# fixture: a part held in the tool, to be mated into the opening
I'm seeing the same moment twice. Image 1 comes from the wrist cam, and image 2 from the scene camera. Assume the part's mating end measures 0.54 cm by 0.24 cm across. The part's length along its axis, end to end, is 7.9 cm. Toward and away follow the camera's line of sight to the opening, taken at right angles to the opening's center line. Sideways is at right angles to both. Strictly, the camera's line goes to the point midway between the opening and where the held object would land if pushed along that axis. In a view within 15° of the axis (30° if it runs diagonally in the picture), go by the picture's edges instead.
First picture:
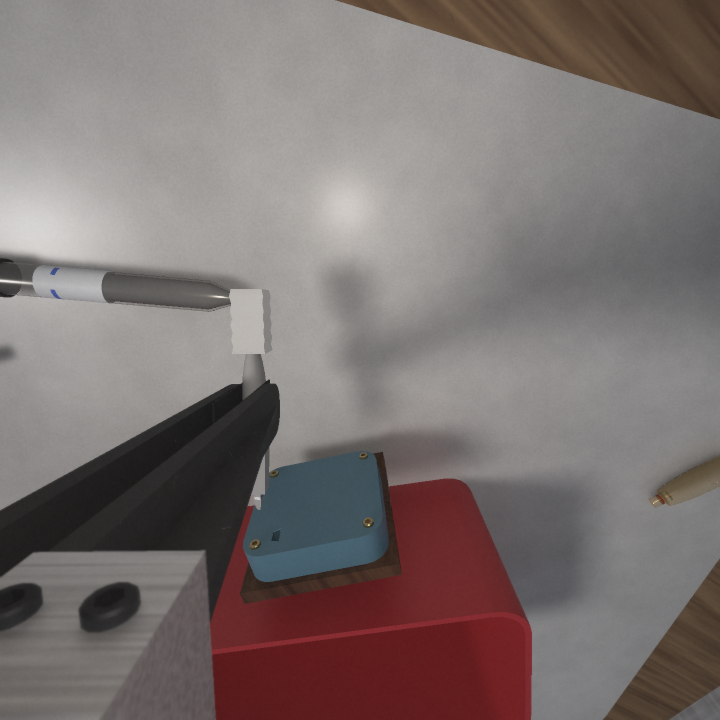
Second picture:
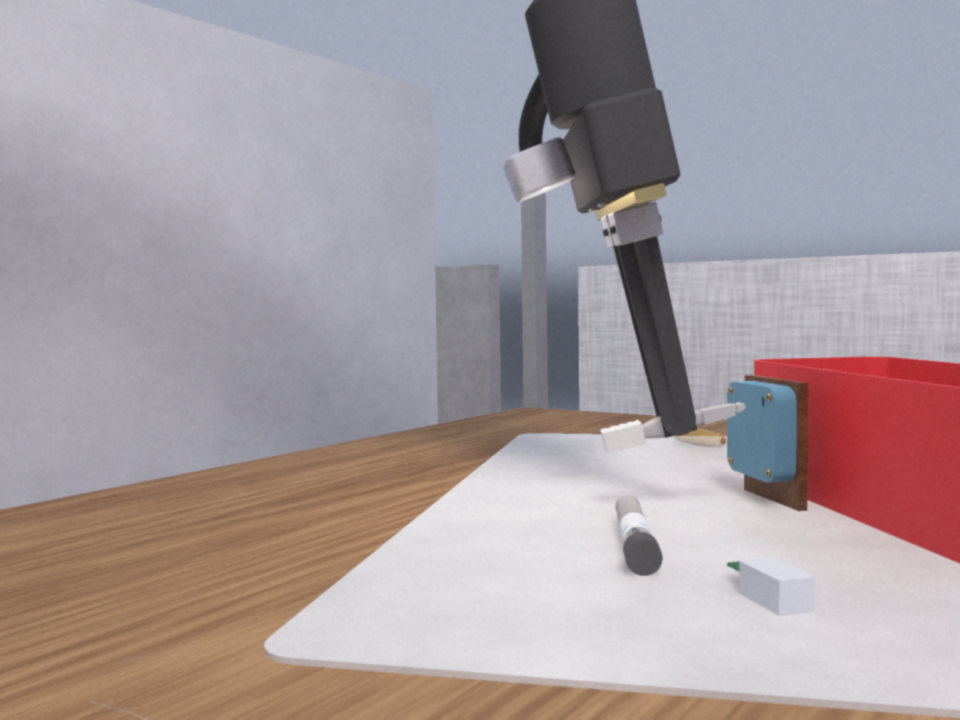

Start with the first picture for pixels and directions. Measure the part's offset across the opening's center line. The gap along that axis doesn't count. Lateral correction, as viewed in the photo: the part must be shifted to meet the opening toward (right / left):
Right
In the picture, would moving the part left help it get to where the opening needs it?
No
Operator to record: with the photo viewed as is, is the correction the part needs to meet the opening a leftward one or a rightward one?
Rightward
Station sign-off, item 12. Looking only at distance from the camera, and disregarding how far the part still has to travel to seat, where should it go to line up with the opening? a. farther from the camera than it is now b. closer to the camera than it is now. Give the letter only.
b
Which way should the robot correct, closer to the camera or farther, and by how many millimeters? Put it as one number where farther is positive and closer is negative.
-3 mm
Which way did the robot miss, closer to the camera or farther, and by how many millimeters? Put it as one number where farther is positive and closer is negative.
+3 mm
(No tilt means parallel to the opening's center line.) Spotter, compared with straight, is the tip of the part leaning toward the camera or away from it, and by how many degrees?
Toward the camera, 8°
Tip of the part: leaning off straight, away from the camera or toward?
Toward
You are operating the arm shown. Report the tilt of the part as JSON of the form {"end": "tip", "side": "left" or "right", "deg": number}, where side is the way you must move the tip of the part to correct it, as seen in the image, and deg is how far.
{"end": "tip", "side": "right", "deg": 16}
